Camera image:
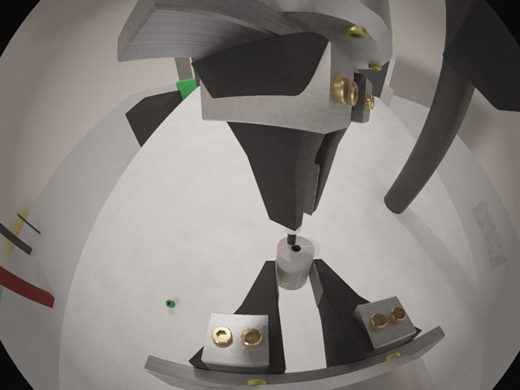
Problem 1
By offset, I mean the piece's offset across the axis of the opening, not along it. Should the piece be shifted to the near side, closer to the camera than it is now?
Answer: Yes
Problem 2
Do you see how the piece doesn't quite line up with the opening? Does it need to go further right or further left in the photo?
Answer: It needs to go further right.
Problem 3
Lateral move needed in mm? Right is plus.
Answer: 2.7 mm
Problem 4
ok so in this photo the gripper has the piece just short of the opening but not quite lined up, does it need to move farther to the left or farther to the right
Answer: farther to the right
